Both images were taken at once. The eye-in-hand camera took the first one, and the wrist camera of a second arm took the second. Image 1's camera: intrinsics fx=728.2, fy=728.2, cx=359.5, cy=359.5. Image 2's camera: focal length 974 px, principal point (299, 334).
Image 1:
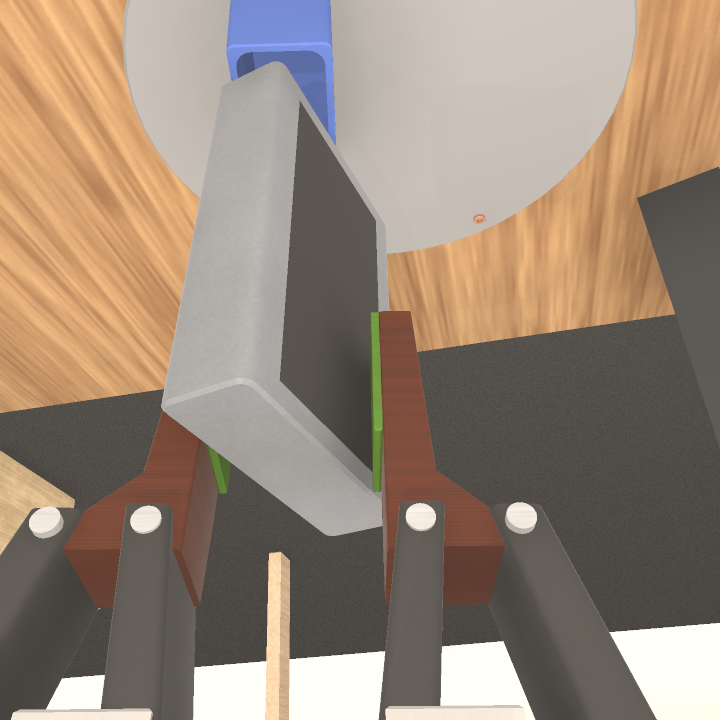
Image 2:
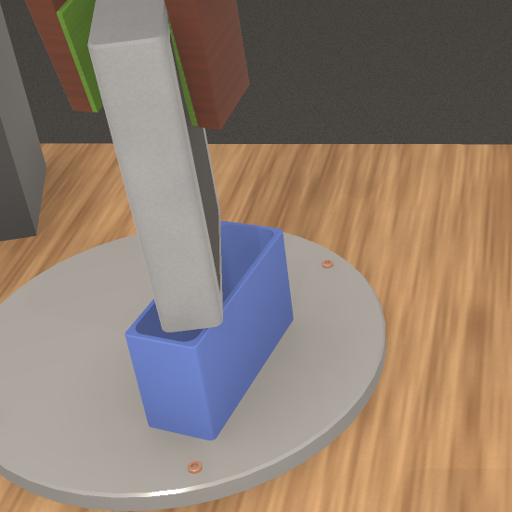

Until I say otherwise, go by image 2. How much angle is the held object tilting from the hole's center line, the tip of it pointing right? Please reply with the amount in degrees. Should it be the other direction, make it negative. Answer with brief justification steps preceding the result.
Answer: Tip at (193, 266)
50 mm back along its center line: (161, 121)
If it were straight, that would be at (163, 113)
The difference has a component of 3.5 px left
At about 3.76 px/mm, that's 3.5 / 3.76 = 0.9 mm
Its rear end leans asin(0.9 / 50) = 1° that way, so its tip points right
Answer: 1

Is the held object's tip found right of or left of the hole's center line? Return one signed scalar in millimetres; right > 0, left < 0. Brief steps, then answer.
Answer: Tip at (193, 266), hole at (208, 278)
Gap along the axis ≈ 2.9 mm
Pushed straight in, it lands at (194, 274)
Its miss has a component of 12.8 px left
Scale that way ≈ 3.33 px/mm
Offset = 12.8 / 3.33 = 3.8 mm
Answer: -3.8

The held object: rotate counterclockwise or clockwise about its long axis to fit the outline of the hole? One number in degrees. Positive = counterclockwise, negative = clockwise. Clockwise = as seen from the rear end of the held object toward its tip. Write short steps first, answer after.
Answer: Across its tip, its midline runs from (166, 270) to (219, 263)
Matched to the hole, that would run from (169, 262) to (217, 271)
So it's rolled about 26° counterclockwise
Answer: -26

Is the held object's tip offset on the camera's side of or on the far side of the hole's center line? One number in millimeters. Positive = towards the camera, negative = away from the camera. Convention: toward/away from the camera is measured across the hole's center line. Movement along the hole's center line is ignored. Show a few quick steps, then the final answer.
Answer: Image 2: tip at (193, 266), hole at (208, 278)
Image 1: tip at (310, 165), hole at (290, 156)
Let g be the gap along the axis, d the offset away from image 2's camera, and s the offset to the right in image 2
s ≈ -3.8 mm
In image 2 it looks 4.1 mm out along the axis: 0.83 g + 0.55 d = 4.1
In image 1 it looks 5.0 mm across the axis (right is positive): 0.61 d - 0.79 s = 5.0
Solving: g = 2.8 mm, d = 3.3 mm
Answer: -3.3

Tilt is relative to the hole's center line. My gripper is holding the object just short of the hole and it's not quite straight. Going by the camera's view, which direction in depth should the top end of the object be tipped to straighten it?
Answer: Away from the camera

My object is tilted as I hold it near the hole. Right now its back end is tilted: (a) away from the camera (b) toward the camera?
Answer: b

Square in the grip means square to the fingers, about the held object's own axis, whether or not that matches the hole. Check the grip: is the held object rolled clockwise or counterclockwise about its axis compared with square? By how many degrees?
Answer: Counterclockwise, 26 deg

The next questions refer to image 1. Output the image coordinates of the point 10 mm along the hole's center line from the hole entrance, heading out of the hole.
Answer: (290, 184)

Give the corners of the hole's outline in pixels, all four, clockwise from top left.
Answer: (233, 52), (324, 50), (333, 234), (264, 236)

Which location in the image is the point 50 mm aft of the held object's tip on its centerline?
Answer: (302, 316)

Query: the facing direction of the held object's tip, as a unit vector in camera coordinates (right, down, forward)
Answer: [-0.01, -0.80, 0.60]

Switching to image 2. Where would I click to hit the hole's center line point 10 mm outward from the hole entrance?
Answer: (203, 250)

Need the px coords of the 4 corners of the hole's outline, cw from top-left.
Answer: (222, 222), (277, 230), (192, 343), (130, 332)

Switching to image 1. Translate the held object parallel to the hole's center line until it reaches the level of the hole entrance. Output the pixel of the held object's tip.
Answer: (310, 157)

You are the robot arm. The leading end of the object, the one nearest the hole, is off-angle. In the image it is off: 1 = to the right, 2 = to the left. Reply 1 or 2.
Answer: 1

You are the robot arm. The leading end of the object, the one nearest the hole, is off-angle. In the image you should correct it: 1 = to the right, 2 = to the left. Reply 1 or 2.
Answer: 2
